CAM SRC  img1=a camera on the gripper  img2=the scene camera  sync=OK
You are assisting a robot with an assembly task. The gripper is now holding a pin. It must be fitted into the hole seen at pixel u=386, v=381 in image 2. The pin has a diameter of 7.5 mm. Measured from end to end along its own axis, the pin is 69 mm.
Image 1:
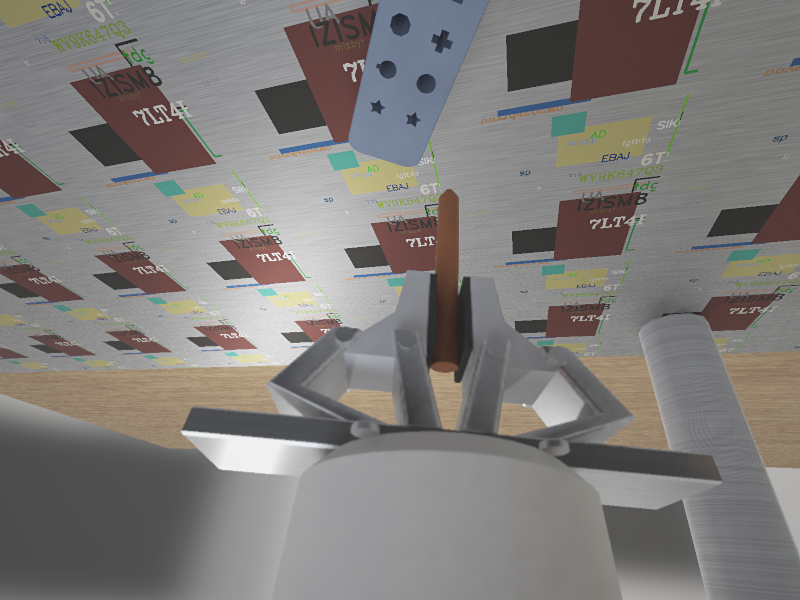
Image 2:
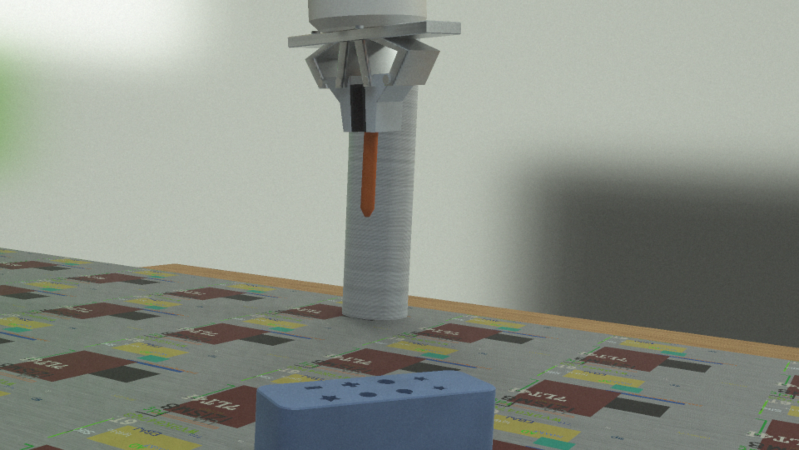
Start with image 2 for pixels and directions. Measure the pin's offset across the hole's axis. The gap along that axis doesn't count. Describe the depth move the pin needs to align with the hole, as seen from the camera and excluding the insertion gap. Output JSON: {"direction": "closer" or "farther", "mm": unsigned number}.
{"direction": "closer", "mm": 3.1}
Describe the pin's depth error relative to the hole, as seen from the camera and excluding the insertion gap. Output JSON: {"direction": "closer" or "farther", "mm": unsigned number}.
{"direction": "farther", "mm": 3.1}
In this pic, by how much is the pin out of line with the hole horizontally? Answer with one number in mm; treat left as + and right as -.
+14.4 mm
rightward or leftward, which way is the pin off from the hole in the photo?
leftward
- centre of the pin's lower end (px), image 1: (449, 191)
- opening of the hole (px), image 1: (426, 84)
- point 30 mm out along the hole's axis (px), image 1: (422, 118)
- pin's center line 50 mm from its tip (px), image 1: (445, 307)
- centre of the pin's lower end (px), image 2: (367, 216)
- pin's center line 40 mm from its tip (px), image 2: (370, 141)
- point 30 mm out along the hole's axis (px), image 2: (388, 325)
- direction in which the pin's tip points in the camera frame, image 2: [-0.05, 1.00, 0.07]
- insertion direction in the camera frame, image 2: [-0.05, 1.00, 0.07]
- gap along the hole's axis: 87.1 mm
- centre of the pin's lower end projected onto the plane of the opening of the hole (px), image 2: (359, 378)
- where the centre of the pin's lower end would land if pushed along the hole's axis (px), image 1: (452, 69)
